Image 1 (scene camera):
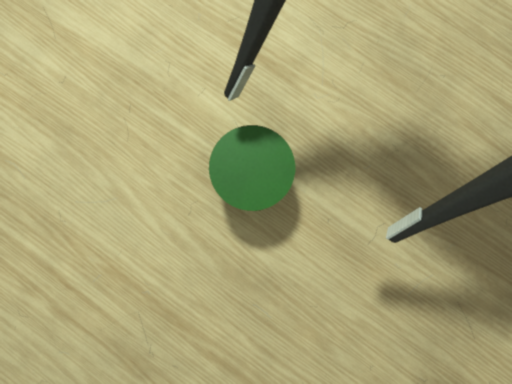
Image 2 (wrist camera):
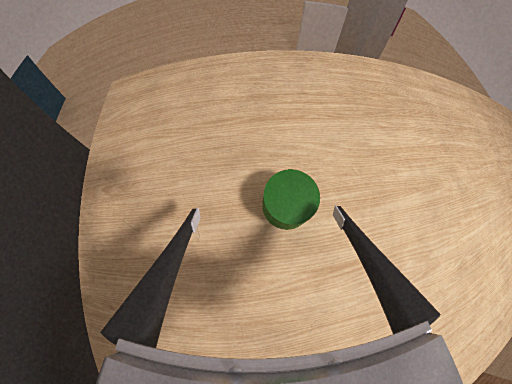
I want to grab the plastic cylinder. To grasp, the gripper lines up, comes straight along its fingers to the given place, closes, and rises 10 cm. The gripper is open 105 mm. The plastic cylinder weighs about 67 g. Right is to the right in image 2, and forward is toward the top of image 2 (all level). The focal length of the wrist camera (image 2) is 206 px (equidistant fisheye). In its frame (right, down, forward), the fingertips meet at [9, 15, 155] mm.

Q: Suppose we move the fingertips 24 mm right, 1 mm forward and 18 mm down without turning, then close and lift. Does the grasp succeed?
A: No.
